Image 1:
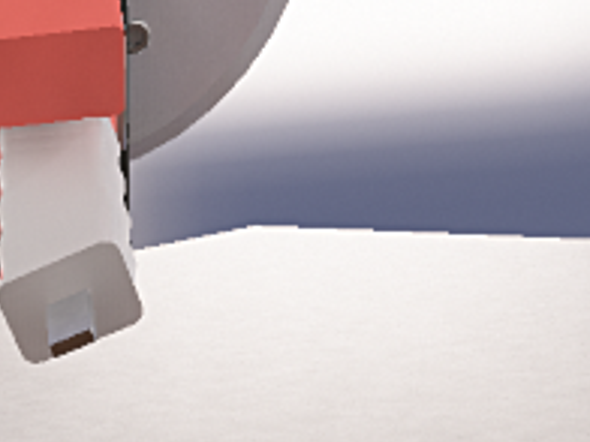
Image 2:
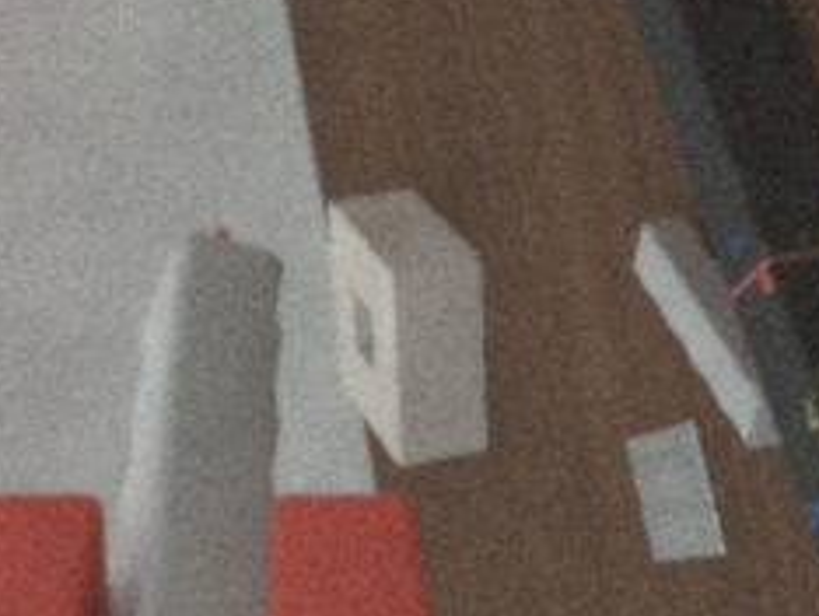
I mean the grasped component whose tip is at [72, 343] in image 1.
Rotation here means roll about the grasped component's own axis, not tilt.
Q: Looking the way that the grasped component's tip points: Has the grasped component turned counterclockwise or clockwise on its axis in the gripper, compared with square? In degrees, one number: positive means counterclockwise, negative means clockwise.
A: -19
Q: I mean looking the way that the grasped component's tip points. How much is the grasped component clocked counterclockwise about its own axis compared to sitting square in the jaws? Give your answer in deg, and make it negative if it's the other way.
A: -19
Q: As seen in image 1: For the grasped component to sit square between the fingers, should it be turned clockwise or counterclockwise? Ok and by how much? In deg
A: 19 degrees clockwise
